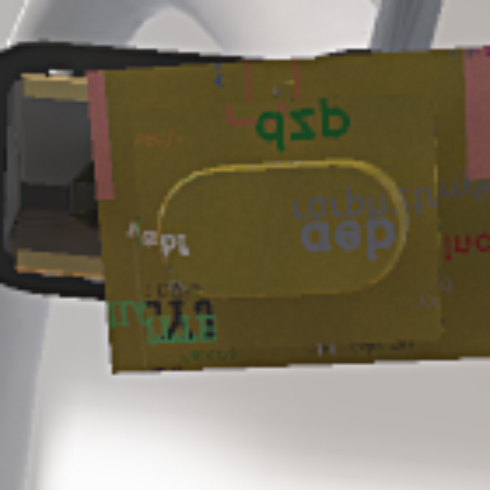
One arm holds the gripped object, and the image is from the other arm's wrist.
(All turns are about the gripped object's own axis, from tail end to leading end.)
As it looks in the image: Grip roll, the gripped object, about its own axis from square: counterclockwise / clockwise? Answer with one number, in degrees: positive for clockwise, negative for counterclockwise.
-8
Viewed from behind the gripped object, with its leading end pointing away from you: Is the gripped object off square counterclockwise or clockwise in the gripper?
clockwise
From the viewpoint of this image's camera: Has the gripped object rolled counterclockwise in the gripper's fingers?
yes
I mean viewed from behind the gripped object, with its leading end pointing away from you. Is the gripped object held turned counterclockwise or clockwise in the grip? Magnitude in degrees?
clockwise, 8°
